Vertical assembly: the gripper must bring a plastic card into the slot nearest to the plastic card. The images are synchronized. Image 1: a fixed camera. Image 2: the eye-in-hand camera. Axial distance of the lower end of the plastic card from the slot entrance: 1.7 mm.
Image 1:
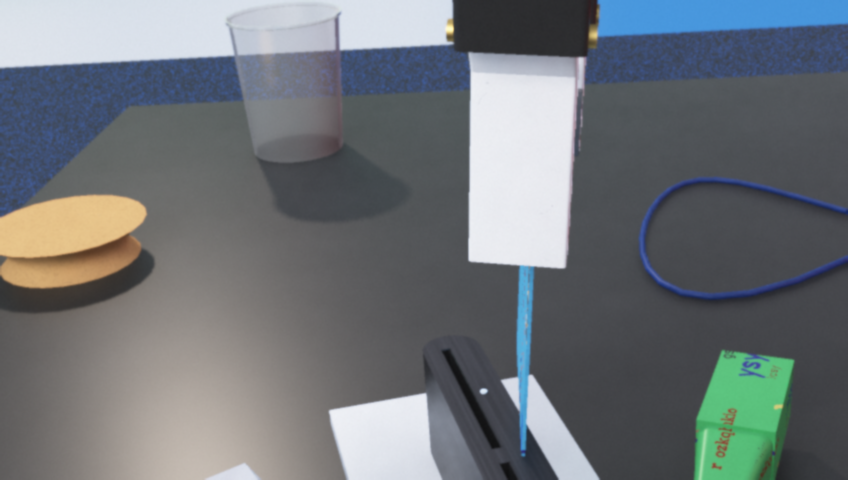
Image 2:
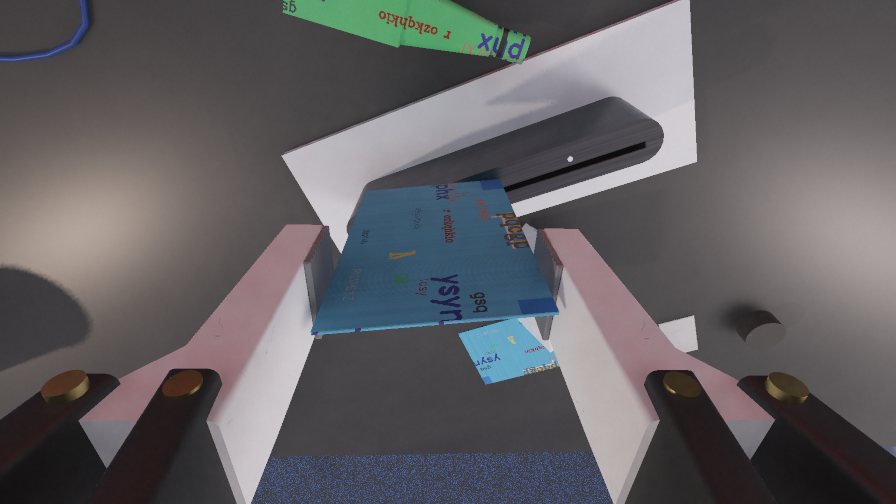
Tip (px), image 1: [520, 395]
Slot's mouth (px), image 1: [469, 394]
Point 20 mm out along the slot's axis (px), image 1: [465, 331]
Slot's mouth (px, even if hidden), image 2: [425, 215]
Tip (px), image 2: [432, 185]
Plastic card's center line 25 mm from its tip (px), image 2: [432, 210]
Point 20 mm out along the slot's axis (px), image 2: [422, 240]
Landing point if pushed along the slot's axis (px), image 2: [432, 184]
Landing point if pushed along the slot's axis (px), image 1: [520, 401]
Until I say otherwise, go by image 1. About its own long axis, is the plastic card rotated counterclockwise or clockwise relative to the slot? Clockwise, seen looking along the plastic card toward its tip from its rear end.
Clockwise
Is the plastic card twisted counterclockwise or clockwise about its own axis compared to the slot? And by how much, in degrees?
16° clockwise
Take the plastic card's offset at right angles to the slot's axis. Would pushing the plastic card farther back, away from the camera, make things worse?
No
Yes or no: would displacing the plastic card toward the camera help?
No
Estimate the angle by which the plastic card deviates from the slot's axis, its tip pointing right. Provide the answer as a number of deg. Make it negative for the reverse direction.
-4
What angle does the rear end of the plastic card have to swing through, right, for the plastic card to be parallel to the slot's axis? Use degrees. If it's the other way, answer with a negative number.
-4
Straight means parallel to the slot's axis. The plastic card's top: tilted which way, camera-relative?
Toward the camera.
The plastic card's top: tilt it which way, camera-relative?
Away from the camera.
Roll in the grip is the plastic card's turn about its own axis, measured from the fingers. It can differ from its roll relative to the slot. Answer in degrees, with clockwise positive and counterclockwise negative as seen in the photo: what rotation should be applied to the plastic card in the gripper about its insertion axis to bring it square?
+7°
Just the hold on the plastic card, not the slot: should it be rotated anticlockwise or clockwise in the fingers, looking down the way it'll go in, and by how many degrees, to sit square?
Clockwise, 7°
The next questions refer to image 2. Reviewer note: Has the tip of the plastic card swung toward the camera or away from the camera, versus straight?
The tip has swung 4° away from the camera.
